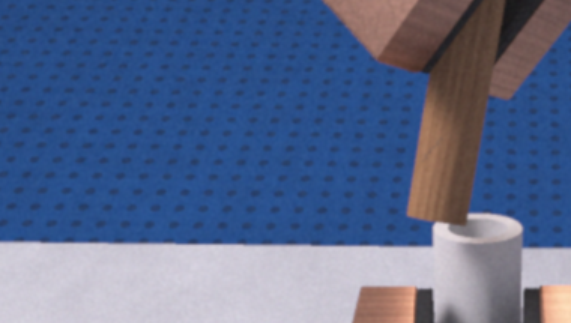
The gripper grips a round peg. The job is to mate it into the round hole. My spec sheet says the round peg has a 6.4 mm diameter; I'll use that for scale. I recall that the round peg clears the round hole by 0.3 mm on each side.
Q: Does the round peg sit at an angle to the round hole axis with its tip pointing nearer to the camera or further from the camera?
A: nearer
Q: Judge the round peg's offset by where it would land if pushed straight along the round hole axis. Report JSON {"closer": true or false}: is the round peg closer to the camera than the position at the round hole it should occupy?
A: {"closer": true}
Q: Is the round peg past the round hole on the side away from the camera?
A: No
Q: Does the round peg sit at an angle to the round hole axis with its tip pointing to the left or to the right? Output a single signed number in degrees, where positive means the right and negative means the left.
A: -11
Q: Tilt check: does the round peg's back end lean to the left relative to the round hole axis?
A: no
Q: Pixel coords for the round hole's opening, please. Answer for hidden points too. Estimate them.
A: (477, 227)
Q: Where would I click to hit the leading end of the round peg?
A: (436, 220)
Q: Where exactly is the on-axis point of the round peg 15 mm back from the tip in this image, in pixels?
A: (460, 77)
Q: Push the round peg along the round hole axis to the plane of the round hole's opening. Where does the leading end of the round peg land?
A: (437, 255)
